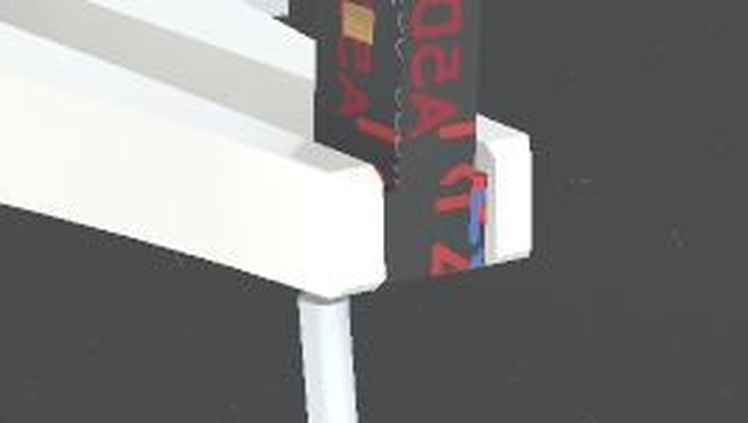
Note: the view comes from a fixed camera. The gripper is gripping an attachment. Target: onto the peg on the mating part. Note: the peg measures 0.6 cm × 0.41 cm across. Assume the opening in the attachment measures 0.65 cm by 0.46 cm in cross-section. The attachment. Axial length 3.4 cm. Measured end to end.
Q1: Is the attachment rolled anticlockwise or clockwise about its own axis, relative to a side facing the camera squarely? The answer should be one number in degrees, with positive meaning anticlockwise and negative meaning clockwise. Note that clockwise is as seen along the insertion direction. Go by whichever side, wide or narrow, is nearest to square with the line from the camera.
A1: 34

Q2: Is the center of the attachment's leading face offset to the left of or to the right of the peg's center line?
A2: right

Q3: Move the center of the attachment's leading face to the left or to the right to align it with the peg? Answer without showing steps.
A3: left

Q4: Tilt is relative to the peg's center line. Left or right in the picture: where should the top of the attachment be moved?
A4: Left

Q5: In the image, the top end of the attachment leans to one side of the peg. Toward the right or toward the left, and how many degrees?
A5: Toward the right, 5°

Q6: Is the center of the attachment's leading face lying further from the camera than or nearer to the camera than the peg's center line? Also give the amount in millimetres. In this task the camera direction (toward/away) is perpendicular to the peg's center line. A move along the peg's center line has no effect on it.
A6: further, 0.3 mm

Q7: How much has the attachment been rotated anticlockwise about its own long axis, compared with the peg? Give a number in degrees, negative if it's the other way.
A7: 0
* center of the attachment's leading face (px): (391, 257)
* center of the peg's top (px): (323, 297)
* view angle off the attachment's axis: 73°
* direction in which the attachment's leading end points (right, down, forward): [-0.01, 0.90, 0.43]
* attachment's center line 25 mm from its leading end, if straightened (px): (374, 14)
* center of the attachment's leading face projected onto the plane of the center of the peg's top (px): (393, 290)
